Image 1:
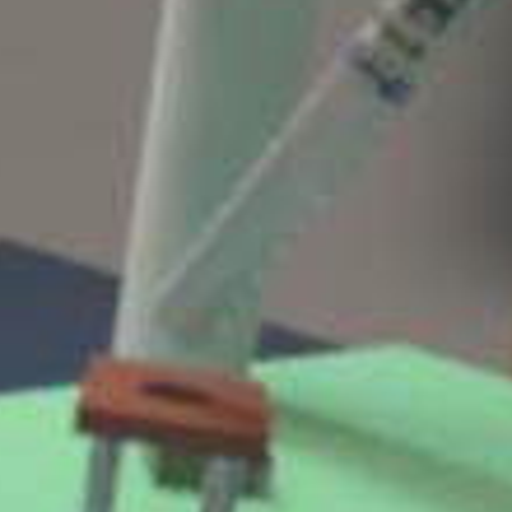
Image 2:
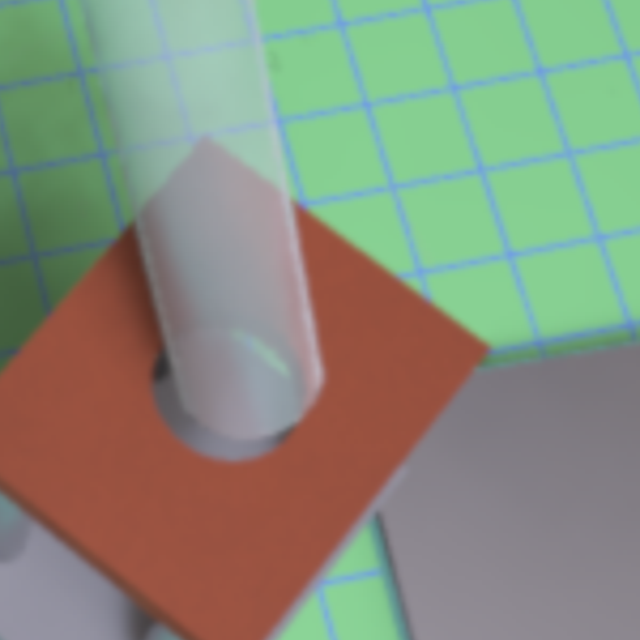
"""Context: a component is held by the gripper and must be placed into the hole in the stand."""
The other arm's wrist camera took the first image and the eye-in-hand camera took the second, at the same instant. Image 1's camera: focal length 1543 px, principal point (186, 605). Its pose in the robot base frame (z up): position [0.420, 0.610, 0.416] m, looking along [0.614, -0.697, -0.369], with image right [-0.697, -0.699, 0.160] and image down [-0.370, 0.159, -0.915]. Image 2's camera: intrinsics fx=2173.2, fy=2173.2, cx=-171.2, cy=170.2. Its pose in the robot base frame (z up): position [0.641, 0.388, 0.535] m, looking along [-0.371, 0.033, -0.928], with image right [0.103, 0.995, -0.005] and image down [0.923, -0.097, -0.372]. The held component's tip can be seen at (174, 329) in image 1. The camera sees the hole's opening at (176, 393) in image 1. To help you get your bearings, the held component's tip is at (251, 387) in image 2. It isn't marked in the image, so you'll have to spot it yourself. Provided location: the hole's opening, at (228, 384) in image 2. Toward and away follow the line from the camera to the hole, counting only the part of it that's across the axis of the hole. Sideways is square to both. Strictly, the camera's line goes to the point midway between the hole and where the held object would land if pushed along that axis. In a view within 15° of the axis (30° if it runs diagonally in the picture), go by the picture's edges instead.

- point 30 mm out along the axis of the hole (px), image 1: (206, 211)
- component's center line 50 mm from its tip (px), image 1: (371, 82)
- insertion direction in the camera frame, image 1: [-0.16, 0.92, 0.37]
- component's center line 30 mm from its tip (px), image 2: (193, 122)
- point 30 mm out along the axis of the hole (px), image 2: (295, 270)
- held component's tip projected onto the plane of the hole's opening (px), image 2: (230, 420)
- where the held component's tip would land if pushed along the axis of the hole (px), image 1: (165, 387)
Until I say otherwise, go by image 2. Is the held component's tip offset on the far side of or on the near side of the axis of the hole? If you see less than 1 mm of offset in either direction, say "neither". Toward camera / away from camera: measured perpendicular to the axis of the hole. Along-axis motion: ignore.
near side
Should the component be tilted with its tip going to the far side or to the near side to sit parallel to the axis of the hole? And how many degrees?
far side, 13°
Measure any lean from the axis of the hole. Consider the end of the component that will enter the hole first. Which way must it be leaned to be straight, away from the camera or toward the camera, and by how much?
Away from the camera, 13°
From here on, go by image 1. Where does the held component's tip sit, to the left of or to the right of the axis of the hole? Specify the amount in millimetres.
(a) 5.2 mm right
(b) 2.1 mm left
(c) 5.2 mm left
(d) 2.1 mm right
b
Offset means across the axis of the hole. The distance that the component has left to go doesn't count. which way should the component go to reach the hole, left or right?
right
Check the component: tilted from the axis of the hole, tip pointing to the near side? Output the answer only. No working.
no
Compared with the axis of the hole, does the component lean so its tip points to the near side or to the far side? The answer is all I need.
far side
